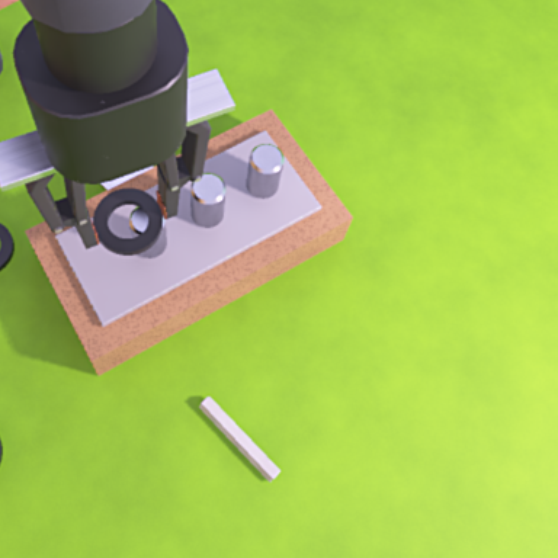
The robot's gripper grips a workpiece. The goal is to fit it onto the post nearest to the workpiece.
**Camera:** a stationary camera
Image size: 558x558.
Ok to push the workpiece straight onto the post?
Not yet. Tilt the workpiece's tail end 3° further from the camera, pivoting on its leading end. Shift the workpiece 12.6 mm to the right and 2.9 mm further from the camera. Then push it straight on.
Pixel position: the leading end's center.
x=128, y=223
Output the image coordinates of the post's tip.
x=147, y=218
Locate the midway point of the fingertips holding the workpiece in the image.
x=128, y=222
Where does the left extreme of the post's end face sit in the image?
x=131, y=221
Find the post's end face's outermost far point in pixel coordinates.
x=144, y=205
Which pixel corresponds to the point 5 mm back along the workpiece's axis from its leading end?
x=128, y=220
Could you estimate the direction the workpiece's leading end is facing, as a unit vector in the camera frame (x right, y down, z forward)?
[-0.01, 0.43, 0.90]
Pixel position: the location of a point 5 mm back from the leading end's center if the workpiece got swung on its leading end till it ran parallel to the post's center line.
x=127, y=220
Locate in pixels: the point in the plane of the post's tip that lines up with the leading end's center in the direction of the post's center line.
x=128, y=225
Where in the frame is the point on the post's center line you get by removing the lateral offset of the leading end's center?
x=146, y=216
